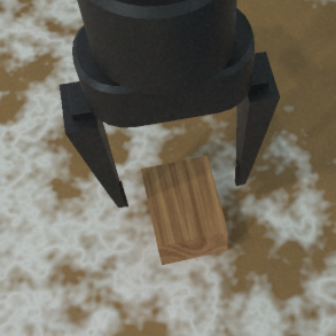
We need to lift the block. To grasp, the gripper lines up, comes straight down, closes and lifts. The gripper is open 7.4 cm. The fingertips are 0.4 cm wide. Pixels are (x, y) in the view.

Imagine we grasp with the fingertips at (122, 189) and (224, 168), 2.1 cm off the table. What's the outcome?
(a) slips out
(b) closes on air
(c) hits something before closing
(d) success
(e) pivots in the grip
d
